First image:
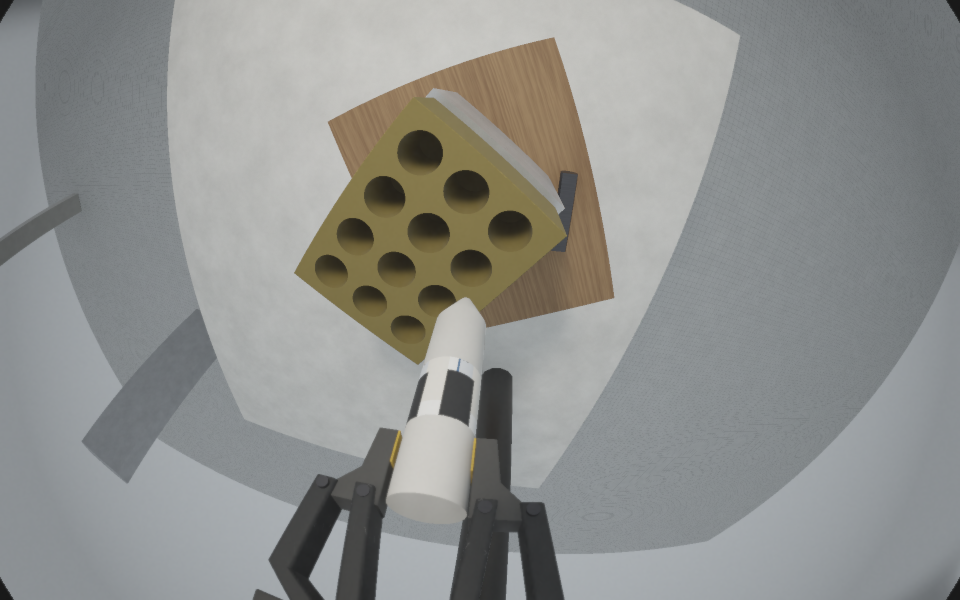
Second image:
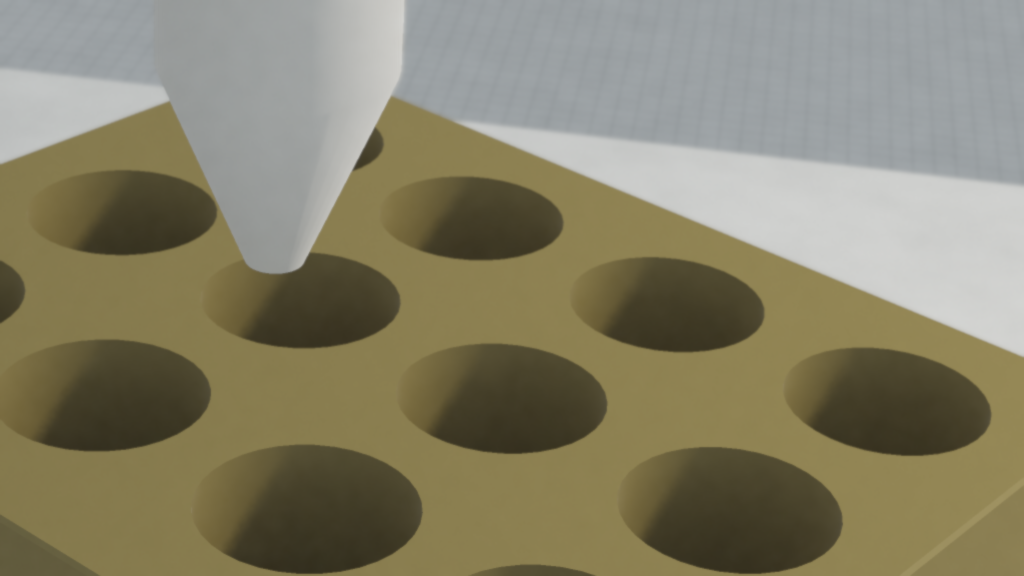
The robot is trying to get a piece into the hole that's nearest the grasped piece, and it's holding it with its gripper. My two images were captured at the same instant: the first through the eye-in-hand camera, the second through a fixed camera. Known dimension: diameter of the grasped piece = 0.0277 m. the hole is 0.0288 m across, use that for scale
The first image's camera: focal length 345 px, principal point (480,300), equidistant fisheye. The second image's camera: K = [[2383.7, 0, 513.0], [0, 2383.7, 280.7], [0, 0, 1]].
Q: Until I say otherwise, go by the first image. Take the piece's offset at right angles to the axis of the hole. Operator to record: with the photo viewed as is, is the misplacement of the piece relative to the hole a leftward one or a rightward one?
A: Rightward

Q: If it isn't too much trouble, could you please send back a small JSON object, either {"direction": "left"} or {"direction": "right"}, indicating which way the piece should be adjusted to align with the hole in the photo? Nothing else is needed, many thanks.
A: {"direction": "left"}

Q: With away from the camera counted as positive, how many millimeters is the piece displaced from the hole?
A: 4.6 mm

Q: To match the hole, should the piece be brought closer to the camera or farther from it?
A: Closer

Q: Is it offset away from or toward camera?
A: Away
